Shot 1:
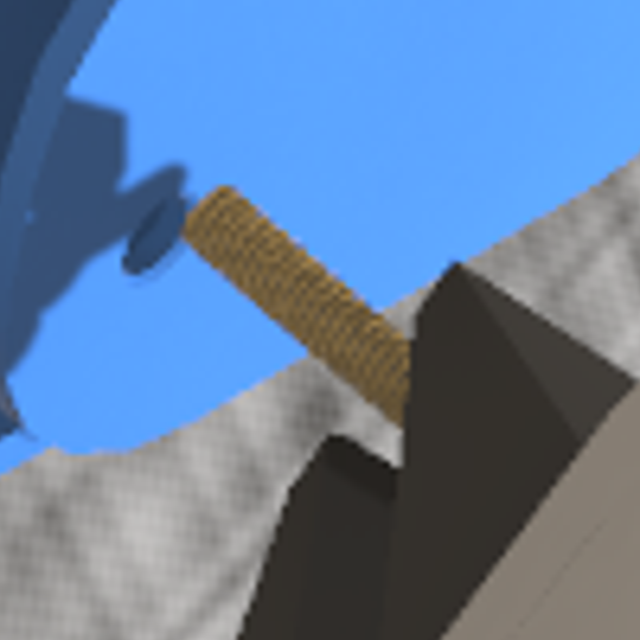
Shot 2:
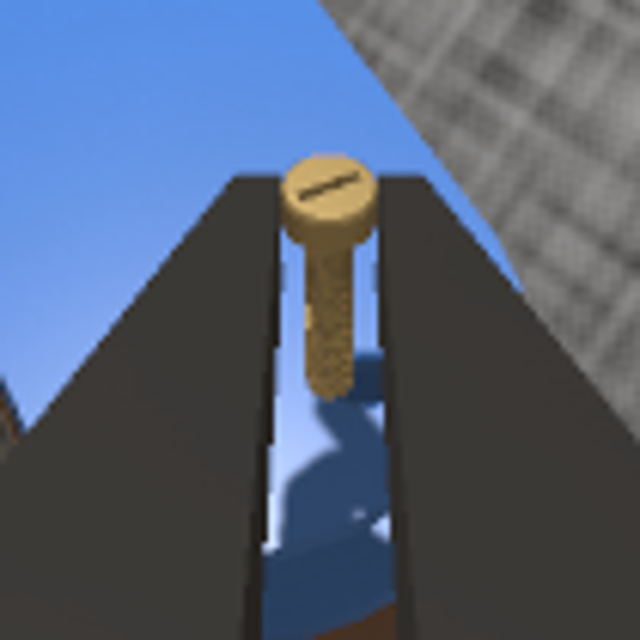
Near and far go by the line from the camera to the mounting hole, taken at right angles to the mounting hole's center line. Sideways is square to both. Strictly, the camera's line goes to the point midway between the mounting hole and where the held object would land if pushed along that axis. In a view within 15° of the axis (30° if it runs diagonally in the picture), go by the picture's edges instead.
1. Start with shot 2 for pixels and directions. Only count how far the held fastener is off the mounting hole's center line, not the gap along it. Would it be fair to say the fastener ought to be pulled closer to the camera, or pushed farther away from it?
pushed
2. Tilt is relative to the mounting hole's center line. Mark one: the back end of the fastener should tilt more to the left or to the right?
left
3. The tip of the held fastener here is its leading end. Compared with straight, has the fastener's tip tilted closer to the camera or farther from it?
Closer to the camera.
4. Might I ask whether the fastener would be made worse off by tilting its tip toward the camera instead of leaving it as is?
Yes
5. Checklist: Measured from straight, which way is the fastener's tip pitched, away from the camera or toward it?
The tip is pitched 4° toward the camera.
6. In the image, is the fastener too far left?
Yes
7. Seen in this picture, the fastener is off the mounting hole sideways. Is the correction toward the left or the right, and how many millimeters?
Toward the right, 3 mm
